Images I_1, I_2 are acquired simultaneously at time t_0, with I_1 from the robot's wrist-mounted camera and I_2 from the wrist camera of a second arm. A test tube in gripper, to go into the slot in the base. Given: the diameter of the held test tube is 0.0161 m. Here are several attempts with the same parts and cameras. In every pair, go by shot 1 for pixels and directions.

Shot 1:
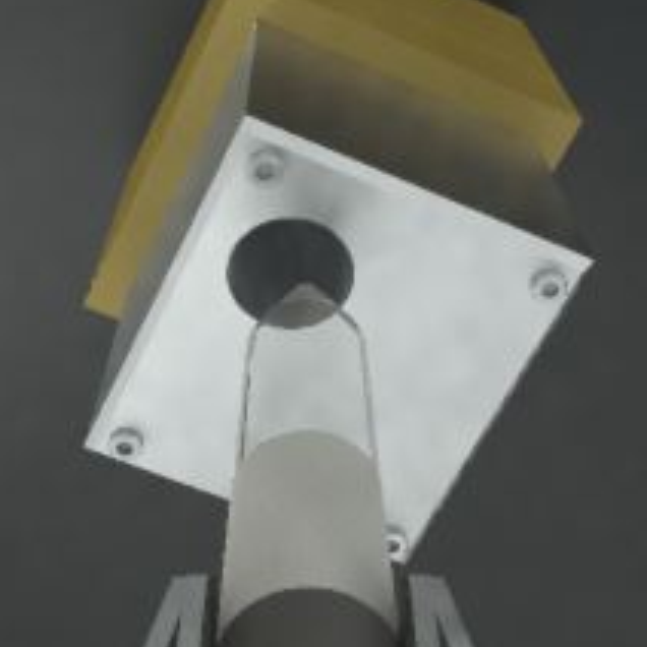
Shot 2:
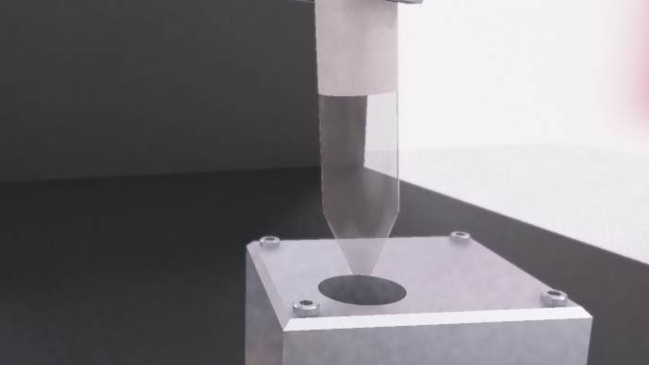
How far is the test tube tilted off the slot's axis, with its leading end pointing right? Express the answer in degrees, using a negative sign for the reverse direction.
0

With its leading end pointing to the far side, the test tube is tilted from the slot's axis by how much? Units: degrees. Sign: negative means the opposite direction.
5

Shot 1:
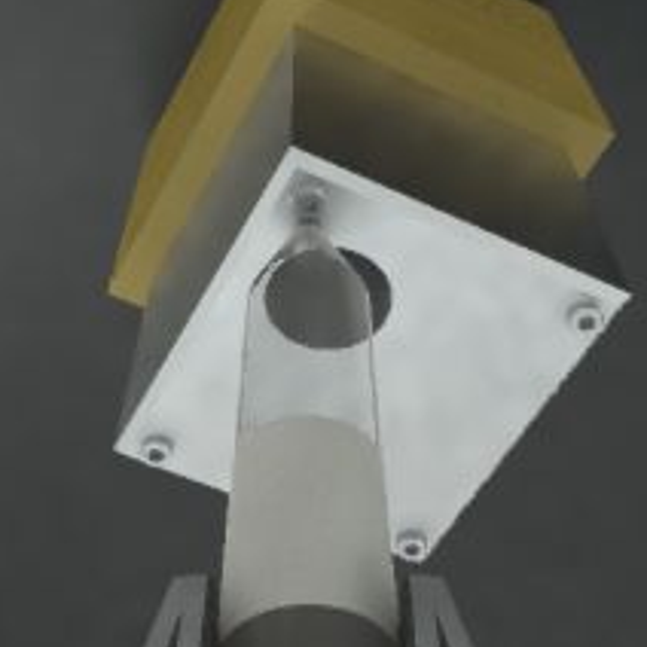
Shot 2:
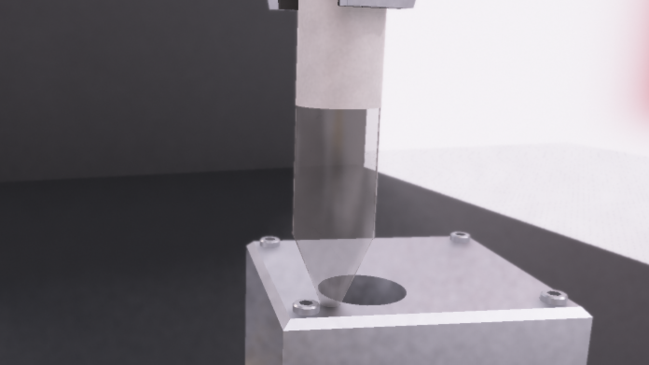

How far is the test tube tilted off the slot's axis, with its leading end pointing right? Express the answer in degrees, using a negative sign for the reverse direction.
0

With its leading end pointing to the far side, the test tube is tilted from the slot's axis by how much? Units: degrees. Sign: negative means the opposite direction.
0

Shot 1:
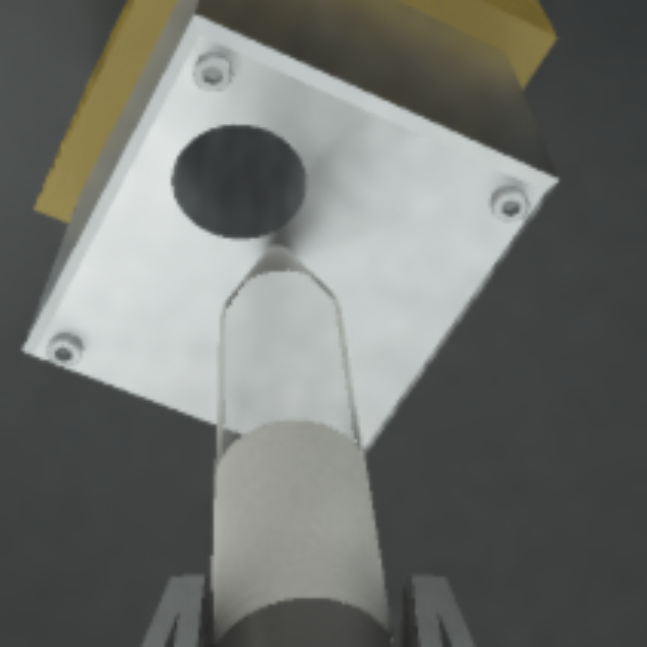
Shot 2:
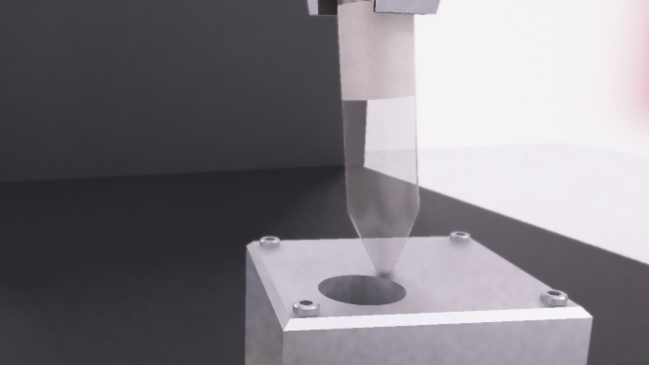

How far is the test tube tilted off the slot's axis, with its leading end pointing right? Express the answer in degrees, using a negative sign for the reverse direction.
-4

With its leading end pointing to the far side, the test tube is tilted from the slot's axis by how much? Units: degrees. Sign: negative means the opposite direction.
4

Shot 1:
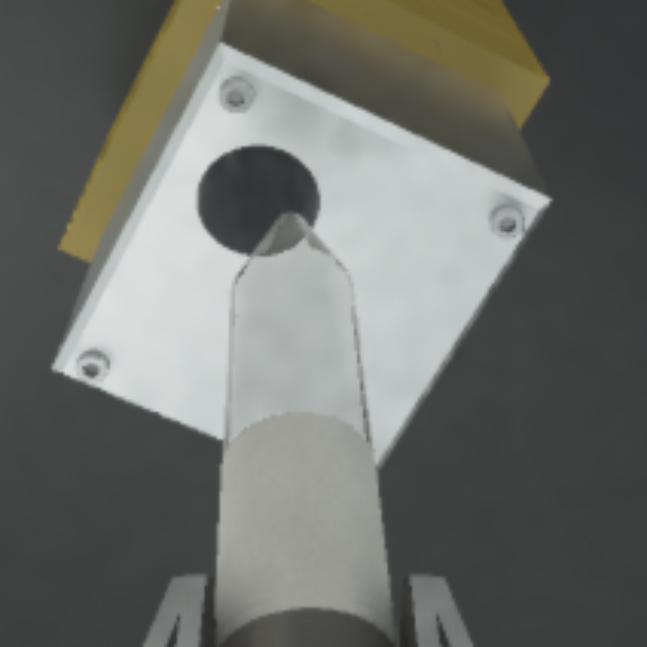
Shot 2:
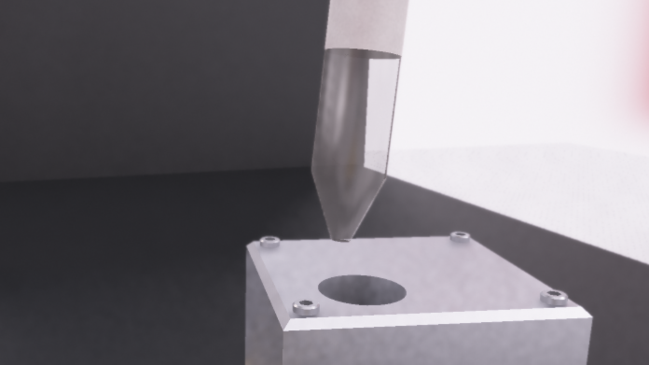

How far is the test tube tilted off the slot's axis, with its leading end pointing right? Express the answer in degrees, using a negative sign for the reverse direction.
-3

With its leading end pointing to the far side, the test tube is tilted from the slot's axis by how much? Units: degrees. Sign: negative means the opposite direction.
-8

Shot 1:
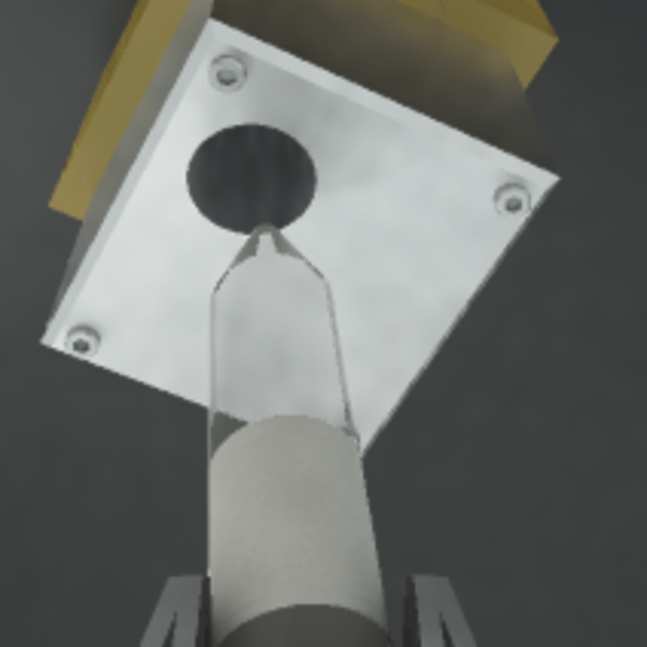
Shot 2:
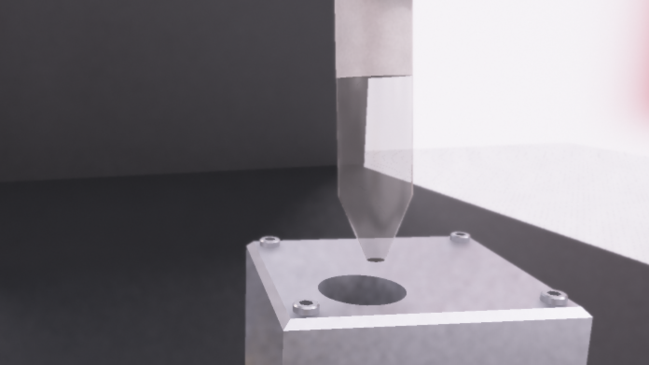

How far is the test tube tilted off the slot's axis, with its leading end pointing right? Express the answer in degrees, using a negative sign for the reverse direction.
-5
